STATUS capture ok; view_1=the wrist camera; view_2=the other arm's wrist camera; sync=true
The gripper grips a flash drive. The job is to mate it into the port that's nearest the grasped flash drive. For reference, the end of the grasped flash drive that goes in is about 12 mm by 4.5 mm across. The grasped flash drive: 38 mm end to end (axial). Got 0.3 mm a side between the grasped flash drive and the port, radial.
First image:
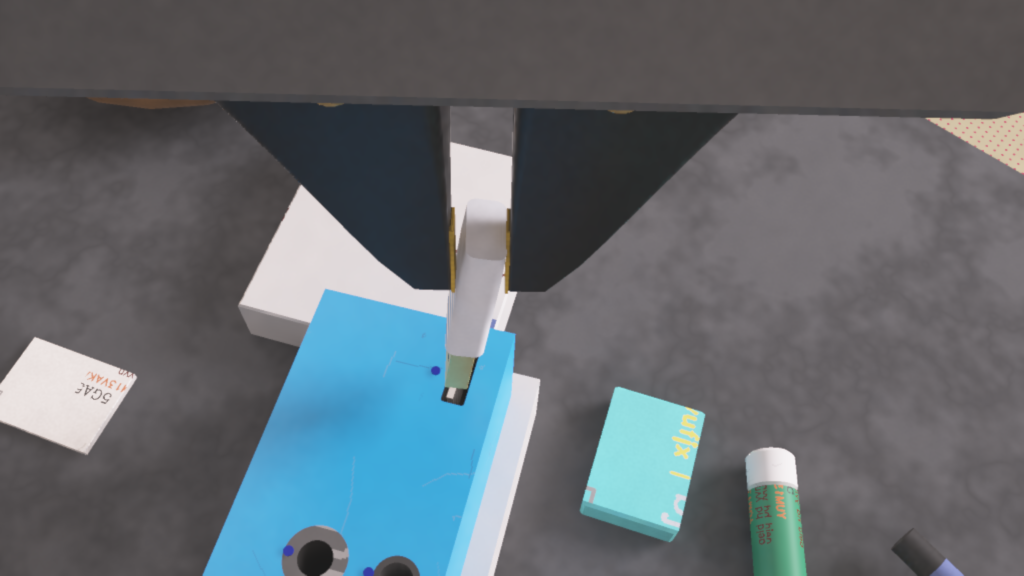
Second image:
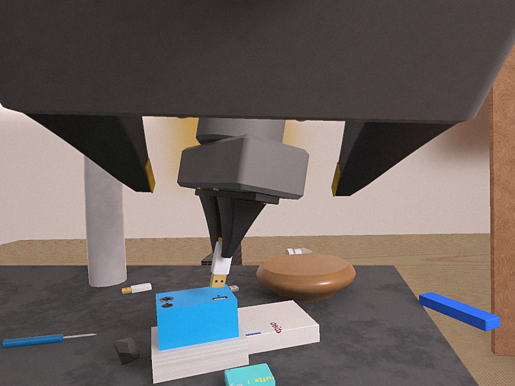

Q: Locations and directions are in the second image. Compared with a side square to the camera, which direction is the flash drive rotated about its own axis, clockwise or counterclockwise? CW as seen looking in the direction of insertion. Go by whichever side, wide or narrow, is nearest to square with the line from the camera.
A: Counterclockwise

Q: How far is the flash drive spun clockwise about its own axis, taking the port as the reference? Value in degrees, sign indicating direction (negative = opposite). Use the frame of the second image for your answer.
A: -14

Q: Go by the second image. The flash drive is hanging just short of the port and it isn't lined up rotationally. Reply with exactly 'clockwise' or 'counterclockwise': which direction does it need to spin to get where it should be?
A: clockwise

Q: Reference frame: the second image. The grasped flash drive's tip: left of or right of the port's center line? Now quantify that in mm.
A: 2 mm left

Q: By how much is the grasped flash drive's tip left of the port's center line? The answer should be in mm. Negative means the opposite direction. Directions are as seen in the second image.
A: 2

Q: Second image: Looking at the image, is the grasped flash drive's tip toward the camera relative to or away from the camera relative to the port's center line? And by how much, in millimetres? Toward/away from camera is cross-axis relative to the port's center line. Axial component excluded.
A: 0 mm

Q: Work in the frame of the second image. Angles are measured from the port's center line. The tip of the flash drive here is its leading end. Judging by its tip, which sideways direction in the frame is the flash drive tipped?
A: Left

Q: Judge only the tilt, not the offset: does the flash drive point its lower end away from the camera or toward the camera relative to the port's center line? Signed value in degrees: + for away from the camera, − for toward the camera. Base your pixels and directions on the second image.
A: 4

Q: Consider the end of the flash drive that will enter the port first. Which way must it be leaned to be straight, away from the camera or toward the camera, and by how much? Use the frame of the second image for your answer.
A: Toward the camera, 4°

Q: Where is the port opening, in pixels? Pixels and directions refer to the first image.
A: (460, 377)

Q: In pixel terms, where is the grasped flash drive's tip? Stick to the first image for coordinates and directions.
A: (456, 364)

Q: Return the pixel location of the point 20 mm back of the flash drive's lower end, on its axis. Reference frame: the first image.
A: (470, 299)

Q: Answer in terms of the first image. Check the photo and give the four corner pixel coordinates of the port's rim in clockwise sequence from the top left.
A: (456, 348), (479, 354), (463, 406), (439, 400)

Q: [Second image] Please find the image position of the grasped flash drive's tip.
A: (216, 286)

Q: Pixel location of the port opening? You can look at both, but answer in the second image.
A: (219, 298)

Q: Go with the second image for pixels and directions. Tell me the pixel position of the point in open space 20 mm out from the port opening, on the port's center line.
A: (218, 274)

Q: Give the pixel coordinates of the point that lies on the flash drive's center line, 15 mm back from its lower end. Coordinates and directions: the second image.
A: (220, 269)

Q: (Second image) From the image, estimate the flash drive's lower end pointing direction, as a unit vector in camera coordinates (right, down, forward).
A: [-0.20, 0.98, 0.09]

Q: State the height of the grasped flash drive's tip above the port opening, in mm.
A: 10

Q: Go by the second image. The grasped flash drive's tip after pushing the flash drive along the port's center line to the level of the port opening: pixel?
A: (217, 298)

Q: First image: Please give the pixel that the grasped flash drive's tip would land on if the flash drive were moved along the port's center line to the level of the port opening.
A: (458, 385)

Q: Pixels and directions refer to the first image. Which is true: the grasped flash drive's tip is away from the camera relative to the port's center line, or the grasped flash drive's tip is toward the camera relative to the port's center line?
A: Toward

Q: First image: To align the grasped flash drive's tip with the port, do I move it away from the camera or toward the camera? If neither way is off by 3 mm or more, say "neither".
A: neither

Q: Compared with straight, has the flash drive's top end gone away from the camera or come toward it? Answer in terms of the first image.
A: Away

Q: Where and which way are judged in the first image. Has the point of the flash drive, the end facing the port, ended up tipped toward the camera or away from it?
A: Toward the camera
